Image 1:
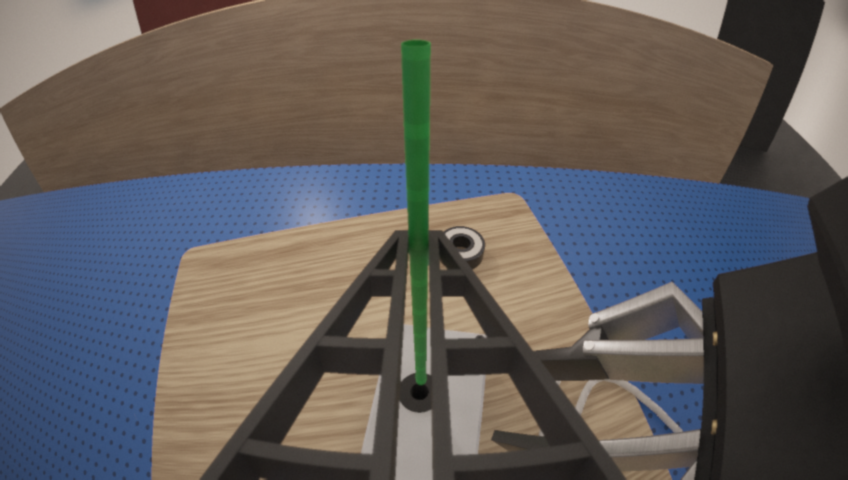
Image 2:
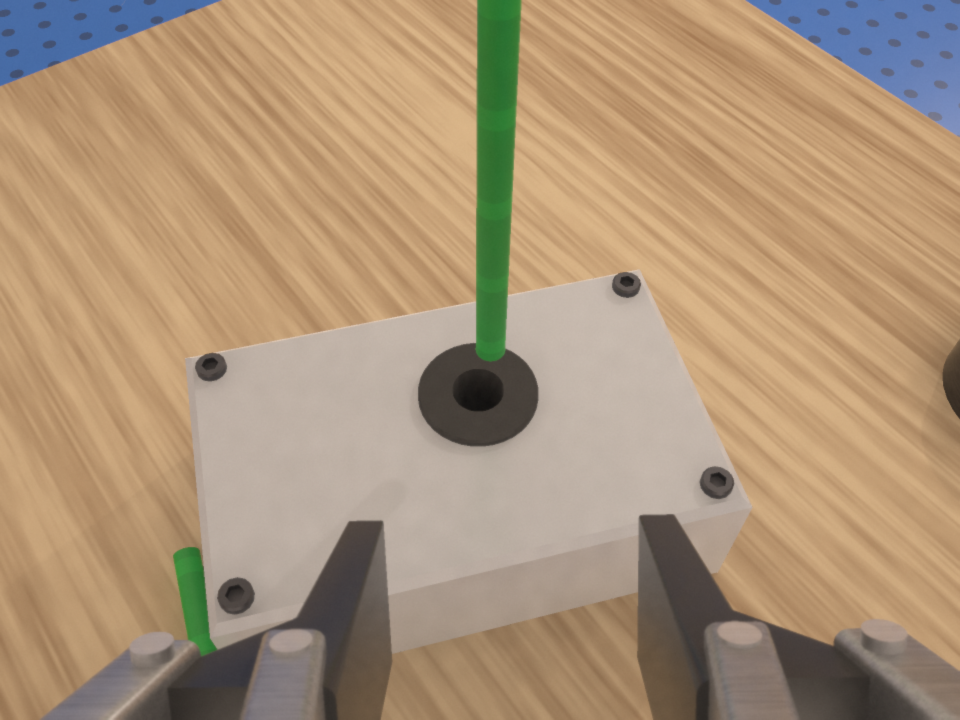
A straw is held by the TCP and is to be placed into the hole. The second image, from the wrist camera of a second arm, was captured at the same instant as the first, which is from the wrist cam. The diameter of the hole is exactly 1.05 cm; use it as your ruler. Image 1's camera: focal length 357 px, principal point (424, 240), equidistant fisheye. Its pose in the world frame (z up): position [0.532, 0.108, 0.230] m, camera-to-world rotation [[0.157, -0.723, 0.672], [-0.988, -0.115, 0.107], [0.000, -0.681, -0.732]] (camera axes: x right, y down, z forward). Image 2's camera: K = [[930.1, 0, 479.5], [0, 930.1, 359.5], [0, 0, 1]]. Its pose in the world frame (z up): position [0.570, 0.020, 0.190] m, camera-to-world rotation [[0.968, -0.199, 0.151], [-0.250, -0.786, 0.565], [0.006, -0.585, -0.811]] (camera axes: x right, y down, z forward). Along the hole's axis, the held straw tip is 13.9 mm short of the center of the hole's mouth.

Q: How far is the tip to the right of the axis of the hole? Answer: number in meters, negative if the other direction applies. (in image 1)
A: +0.0010

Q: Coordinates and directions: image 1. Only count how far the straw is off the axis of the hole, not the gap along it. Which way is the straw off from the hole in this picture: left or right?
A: right

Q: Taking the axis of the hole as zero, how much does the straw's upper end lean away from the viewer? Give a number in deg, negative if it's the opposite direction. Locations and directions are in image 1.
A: 0

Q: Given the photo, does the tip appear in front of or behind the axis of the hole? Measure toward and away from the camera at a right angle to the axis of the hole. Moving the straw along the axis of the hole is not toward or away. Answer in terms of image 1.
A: Behind

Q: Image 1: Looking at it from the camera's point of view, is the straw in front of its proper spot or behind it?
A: behind

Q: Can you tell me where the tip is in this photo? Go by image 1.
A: (421, 379)

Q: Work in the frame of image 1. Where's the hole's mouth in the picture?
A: (419, 391)

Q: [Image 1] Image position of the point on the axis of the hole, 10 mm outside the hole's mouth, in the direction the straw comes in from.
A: (419, 385)

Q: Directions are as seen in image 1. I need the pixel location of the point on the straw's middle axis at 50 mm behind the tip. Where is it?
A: (420, 337)

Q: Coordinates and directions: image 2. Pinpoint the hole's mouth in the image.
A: (478, 389)

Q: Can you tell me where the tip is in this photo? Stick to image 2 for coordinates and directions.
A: (490, 349)

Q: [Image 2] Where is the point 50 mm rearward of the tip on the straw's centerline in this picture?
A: (495, 145)

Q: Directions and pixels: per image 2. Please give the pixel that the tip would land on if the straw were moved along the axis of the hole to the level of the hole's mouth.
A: (489, 390)

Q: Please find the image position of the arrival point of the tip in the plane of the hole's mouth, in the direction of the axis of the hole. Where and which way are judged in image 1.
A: (421, 388)

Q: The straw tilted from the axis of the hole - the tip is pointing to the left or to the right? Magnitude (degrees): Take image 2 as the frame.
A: 0 degrees
